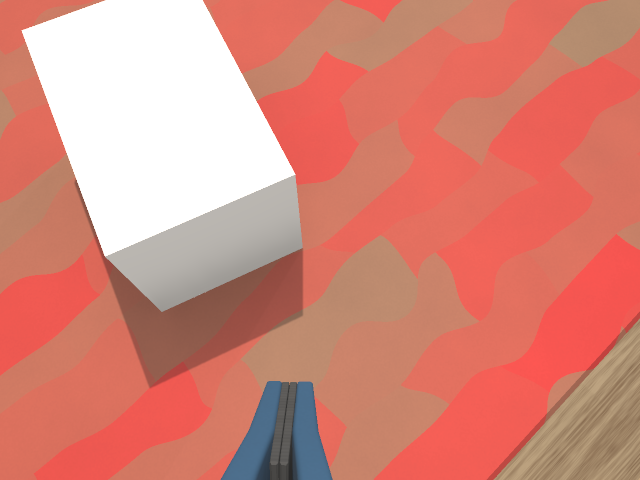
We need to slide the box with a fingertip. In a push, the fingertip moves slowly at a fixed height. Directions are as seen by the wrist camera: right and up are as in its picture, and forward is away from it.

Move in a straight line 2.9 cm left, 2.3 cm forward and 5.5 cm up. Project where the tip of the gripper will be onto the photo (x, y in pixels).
(201, 213)

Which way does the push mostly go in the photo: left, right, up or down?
up

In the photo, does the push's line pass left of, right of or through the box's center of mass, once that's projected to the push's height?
Through it

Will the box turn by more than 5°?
No
